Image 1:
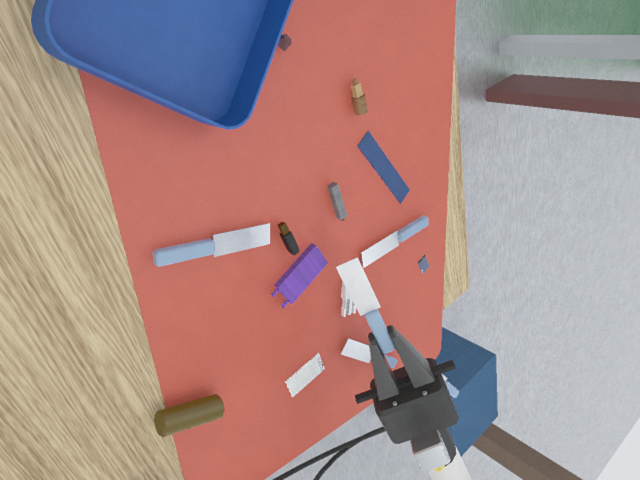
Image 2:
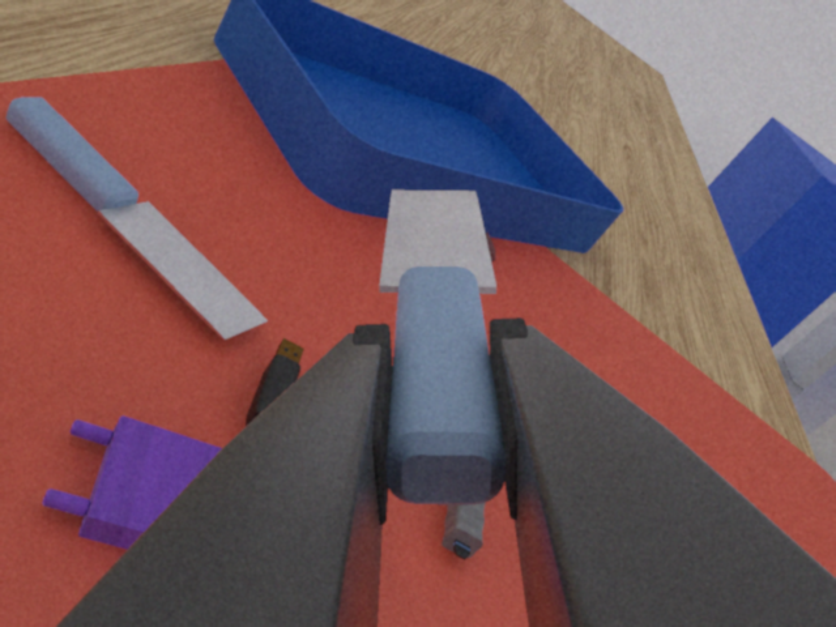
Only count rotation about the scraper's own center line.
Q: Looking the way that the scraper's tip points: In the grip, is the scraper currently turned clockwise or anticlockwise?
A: Clockwise

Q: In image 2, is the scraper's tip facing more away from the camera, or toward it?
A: Away

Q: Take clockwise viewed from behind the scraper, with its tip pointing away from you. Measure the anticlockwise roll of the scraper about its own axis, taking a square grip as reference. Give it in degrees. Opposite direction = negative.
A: -3.4
